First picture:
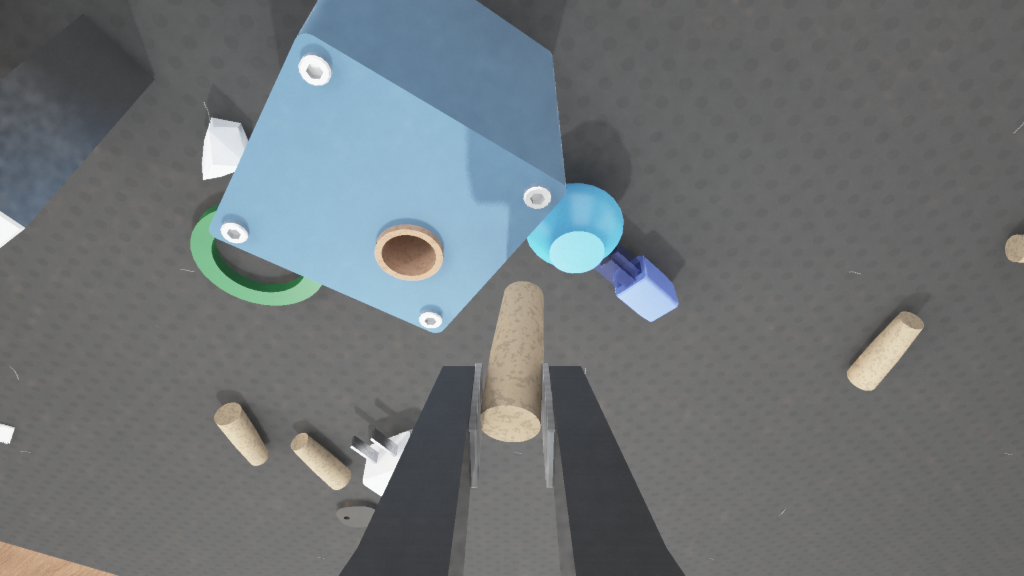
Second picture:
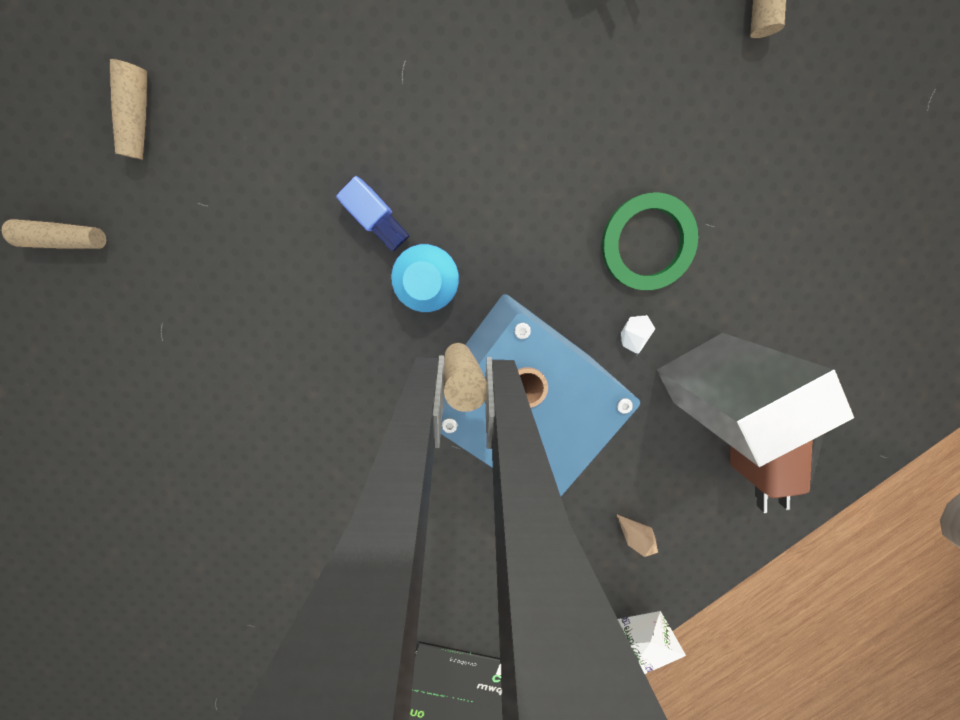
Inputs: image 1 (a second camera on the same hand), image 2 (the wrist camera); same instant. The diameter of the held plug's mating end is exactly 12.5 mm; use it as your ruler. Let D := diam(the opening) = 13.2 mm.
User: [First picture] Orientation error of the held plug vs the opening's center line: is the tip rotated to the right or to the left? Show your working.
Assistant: Tip at [523, 295]
30 mm back along its center line: [513, 389]
If it were straight, that would be at [525, 390]
The difference has a component of 12.1 px to the left
At about 4.48 px/mm, that's 12.1 / 4.48 = 2.7 mm
Its back end leans asin(2.7 / 30) = 5° that way, so its tip points to the right
Answer: Right

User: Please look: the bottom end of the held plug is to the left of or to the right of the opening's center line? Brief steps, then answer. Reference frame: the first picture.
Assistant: Tip at [523, 295], opening at [408, 256]
Gap along the axis ≈ 0.6 mm
Pushed straight in, it lands at [523, 294]
Its miss has a component of 117.1 px to the right
Scale that way ≈ 4.02 px/mm
Offset = 117.1 / 4.02 = 29.1 mm
Answer: Right

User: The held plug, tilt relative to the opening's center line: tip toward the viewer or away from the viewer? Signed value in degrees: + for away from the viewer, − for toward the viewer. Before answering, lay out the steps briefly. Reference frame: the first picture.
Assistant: Tip at [523, 295]
30 mm back along its center line: [513, 389]
If it were straight, that would be at [525, 390]
The difference has a component of 0.2 px toward the viewer
At about 2.78 px/mm, that's 0.2 / 2.78 = 0.1 mm
Its back end leans asin(0.1 / 30) = 0° that way
Answer: 0

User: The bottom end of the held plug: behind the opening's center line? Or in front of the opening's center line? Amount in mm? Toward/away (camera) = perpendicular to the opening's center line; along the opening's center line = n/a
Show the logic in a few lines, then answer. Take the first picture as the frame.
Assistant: The first picture: tip at [523, 295], opening at [408, 256]
The second picture: tip at [457, 355], opening at [527, 388]
Let g be the gap along the axis, d the offset away from the first picture's camera, and s the offset to the right in the first picture
s ≈ 29.1 mm
In the first picture it looks 4.8 mm out along the axis: 0.67 g + 0.74 d - 0.1 s = 4.8
In the second picture it looks -21.8 mm out along the axis: 0.35 g - 0.8 d - 0.48 s = -21.8
Solving: g = 0.5 mm, d = 10.0 mm
Answer: Behind, 10.0 mm
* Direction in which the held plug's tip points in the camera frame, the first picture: [0.09, -0.68, 0.73]
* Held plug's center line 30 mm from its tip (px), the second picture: [463, 380]
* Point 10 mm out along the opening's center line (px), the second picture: [531, 397]
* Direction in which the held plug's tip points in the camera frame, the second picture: [-0.11, -0.25, 0.96]
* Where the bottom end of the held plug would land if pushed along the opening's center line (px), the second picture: [457, 355]

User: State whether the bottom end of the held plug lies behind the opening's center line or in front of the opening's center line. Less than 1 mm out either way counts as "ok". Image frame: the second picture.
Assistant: In front

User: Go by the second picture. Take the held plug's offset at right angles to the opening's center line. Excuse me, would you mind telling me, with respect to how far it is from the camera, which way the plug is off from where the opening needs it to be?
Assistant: Too near the camera
